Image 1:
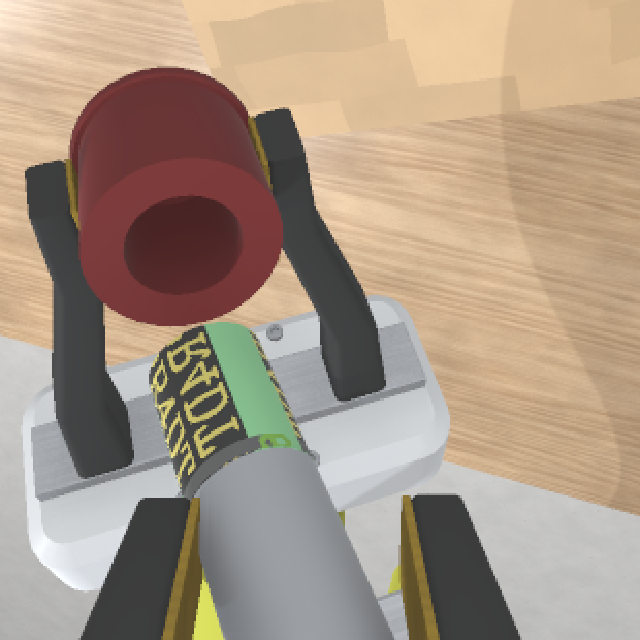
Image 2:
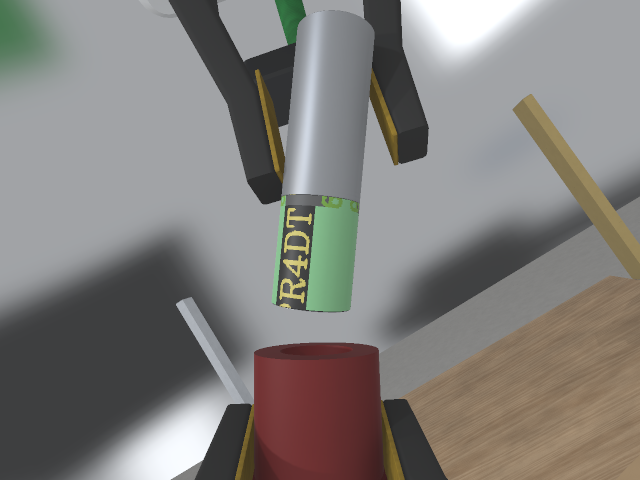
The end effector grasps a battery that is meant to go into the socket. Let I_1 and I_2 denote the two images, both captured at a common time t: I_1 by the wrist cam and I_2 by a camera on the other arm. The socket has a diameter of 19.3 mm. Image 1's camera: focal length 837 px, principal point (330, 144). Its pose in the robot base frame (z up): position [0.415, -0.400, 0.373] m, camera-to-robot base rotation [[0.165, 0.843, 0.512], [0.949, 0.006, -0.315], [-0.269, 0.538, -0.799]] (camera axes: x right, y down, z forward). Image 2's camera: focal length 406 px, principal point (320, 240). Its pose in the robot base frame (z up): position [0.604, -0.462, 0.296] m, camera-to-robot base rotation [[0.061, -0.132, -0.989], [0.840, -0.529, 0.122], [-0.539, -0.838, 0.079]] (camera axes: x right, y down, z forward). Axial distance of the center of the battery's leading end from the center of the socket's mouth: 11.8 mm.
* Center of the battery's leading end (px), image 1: (205, 364)
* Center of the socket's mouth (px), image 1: (184, 246)
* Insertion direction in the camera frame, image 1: [-0.26, -0.46, 0.85]
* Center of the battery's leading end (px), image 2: (310, 306)
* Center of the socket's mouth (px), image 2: (316, 349)
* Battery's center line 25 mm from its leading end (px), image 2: (320, 199)
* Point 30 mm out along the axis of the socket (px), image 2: (313, 237)
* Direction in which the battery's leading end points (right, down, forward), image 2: [-0.09, 1.00, -0.03]
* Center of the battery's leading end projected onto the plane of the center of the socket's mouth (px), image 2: (312, 358)
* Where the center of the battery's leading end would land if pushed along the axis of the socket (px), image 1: (196, 317)
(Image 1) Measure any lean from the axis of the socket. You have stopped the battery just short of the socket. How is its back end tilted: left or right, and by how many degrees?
Right, 6.8°
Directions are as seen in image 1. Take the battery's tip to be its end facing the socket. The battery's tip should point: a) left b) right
b
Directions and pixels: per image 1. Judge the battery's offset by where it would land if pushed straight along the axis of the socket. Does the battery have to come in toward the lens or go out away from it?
in
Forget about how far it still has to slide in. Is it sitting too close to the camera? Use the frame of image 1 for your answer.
No
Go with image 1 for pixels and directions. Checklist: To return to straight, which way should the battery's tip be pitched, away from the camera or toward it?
The tip should be pitched 5.3° away from the camera.
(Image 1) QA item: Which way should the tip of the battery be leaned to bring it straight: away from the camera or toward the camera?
The tip should be leaned 5.3° away from the camera.
